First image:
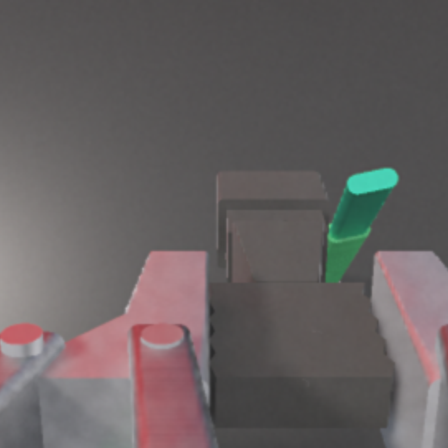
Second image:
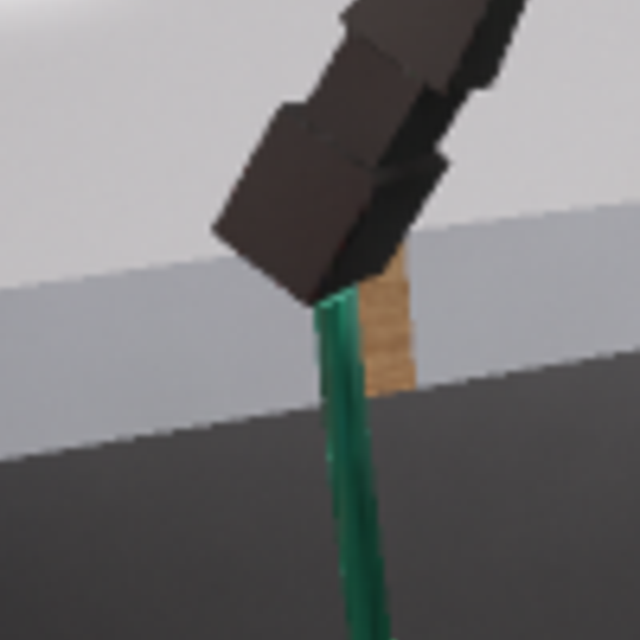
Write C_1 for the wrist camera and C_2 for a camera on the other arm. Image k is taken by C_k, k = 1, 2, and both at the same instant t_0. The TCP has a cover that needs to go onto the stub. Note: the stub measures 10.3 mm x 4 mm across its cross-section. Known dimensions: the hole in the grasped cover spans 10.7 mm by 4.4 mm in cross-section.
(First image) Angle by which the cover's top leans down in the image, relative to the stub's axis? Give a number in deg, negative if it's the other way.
35
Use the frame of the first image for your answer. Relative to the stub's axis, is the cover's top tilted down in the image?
Yes
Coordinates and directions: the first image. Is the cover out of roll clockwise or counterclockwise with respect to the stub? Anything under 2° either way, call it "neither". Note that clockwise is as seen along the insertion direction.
Clockwise
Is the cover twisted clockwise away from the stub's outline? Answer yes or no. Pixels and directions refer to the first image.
Yes
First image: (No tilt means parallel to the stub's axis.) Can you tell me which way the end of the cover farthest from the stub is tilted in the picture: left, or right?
Right
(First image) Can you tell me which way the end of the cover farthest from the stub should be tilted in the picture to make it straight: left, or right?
Left
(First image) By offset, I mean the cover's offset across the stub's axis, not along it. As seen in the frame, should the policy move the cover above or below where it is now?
Above
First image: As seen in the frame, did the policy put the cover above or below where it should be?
Below
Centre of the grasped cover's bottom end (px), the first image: [267, 203]
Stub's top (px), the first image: [372, 181]
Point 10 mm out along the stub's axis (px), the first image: [379, 167]
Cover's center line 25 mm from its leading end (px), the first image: [277, 258]
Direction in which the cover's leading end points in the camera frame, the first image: [0.00, -0.37, 0.93]
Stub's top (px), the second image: [334, 291]
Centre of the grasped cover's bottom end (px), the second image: [299, 253]
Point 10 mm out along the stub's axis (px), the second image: [328, 210]
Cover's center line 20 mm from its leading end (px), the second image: [394, 93]
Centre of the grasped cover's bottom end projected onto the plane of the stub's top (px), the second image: [308, 344]
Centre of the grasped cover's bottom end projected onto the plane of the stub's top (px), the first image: [267, 214]
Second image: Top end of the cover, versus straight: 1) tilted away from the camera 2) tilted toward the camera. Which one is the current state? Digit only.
2
